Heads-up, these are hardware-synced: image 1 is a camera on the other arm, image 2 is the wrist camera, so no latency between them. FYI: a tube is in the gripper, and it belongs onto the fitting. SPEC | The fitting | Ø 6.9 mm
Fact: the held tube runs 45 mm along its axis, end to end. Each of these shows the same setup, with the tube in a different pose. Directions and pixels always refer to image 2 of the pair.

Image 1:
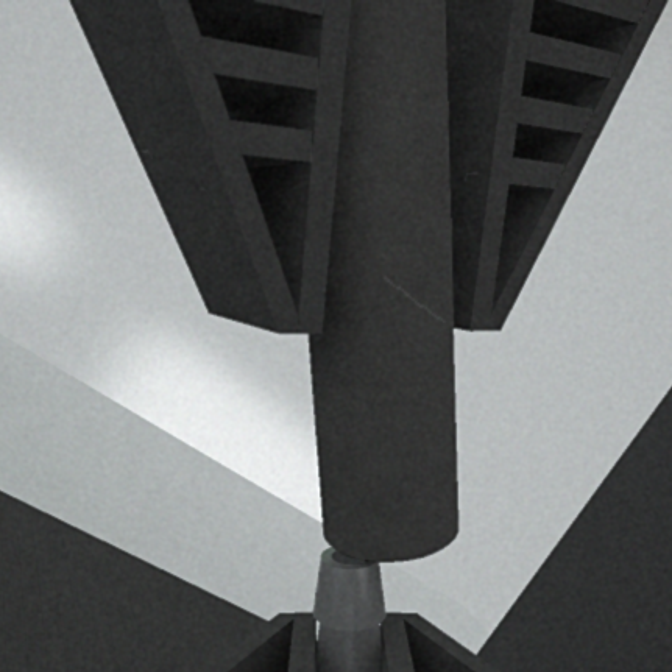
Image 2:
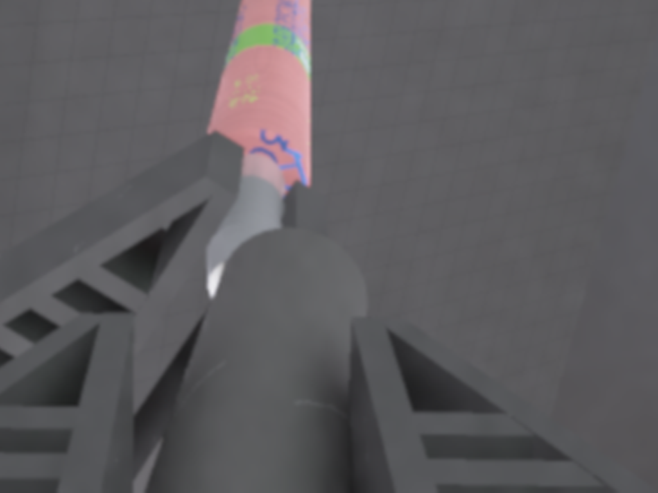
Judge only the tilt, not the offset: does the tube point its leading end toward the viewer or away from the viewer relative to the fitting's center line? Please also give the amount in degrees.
1° toward
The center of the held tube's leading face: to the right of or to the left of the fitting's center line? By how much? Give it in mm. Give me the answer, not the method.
4.6 mm right
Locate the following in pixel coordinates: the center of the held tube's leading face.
[292, 296]
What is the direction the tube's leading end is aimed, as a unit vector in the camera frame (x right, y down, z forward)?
[0.15, -0.19, 0.97]
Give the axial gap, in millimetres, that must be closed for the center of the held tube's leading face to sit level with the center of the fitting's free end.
1.5 mm

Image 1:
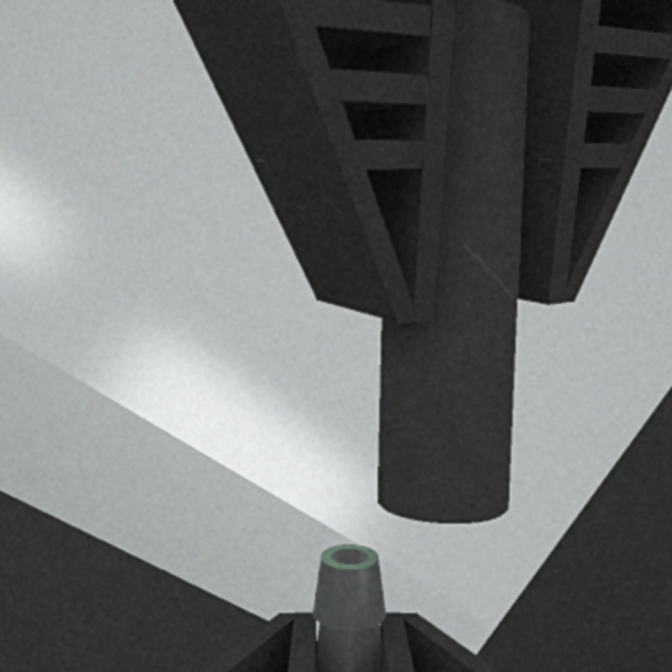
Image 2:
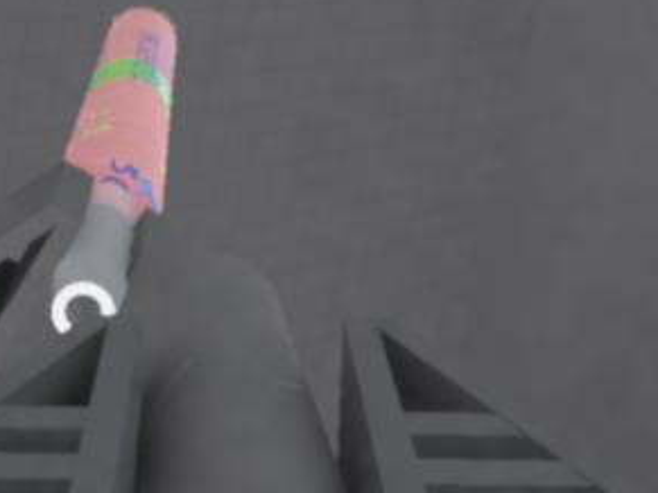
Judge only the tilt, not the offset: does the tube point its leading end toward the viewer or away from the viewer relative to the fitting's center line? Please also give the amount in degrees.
5° away
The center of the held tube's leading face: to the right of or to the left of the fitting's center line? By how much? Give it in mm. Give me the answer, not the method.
10.8 mm right
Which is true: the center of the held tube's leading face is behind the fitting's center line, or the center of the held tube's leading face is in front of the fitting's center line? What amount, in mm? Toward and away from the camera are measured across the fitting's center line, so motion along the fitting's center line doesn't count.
1.2 mm in front
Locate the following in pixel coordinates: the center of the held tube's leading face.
[207, 323]
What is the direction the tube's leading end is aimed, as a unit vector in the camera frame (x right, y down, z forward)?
[-0.10, -0.07, 0.99]
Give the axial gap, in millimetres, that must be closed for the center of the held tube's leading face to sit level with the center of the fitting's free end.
2.7 mm

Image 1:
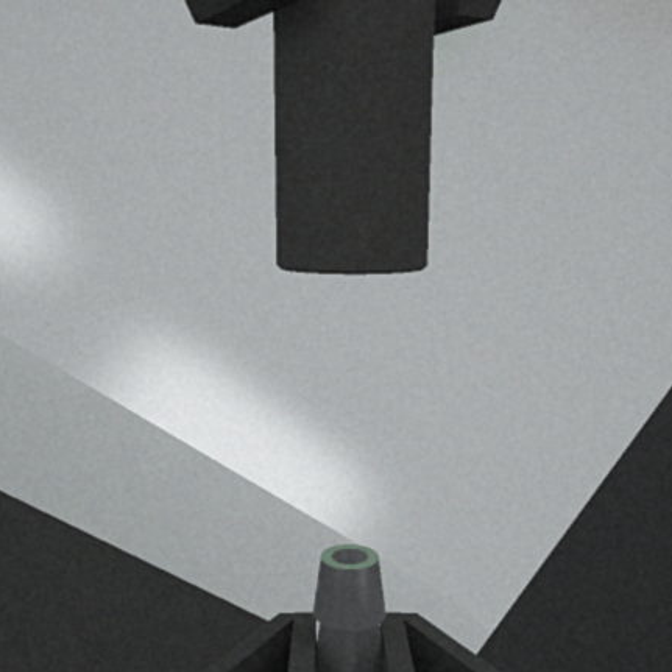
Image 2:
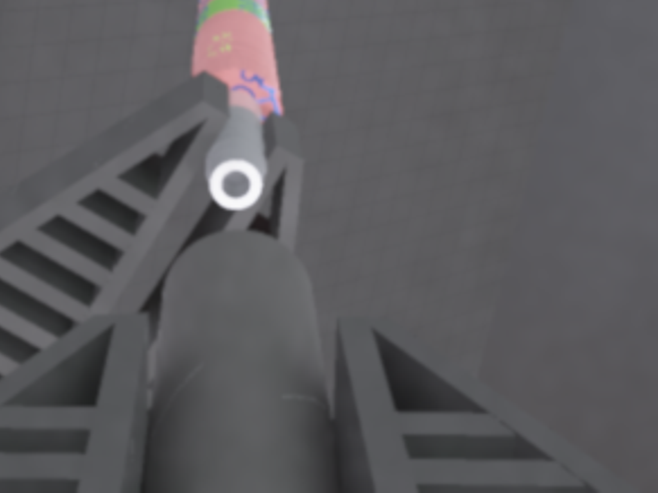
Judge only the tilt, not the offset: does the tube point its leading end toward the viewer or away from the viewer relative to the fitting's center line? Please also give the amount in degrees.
0°
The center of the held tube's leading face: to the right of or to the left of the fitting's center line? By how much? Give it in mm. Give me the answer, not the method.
0.0 mm
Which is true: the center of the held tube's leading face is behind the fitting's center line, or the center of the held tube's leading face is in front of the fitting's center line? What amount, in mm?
0.0 mm
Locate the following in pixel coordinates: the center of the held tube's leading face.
[237, 298]
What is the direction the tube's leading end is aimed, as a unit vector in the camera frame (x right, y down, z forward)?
[-0.01, -0.17, 0.98]
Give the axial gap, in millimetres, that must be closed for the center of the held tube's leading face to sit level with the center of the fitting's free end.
26.4 mm
